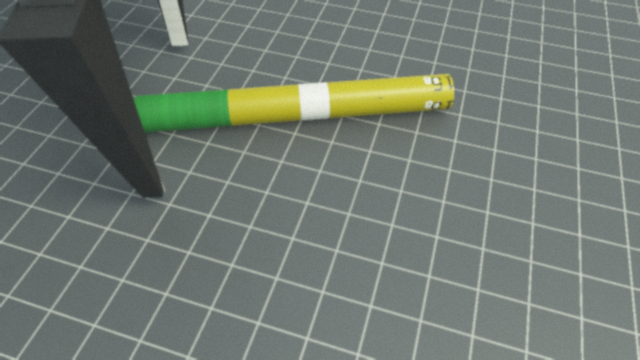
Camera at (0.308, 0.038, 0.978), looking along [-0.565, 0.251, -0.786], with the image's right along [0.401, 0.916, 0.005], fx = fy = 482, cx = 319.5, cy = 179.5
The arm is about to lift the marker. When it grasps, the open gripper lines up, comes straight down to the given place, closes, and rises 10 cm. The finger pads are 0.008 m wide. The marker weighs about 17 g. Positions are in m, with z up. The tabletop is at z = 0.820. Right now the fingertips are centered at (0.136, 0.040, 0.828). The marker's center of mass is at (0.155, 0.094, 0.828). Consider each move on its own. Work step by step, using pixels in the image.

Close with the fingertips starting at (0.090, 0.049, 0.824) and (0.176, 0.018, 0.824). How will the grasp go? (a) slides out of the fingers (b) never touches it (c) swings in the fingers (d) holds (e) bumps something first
Open fingertips: (168, 52) and (138, 197)
Their height above the table: 0.004 m
Way in: clear.
The fingers overlap it by 0.012 m from their tips.
Width at the pads: 0.016 m
Once gripped, the pads press on it head-on.
Weight: about 17 g
Center of mass: (296, 102), 0.064 m horizontally from the middle of where it's gripped
The pads can hold that.
Answer: d

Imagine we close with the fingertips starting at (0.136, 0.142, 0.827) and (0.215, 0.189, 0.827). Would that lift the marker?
Open fingertips: (371, 55) and (552, 132)
Their height above the table: 0.007 m
Way in: clear.
The fingers overlap it by 0.009 m from their tips.
They only catch its edge, so the first finger pushes it aside.
Answer: No.

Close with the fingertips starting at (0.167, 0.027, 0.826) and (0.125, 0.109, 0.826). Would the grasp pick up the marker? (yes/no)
Open fingertips: (155, 170) and (302, 61)
Their height above the table: 0.006 m
Way in: clear.
The fingers overlap it by 0.011 m from their tips.
Width at the pads: 0.030 m
Once gripped, the pads press on it head-on.
Weight: about 17 g
Center of mass: (296, 102), 0.028 m horizontally from the middle of where it's gripped
The pads can hold that.
Answer: yes
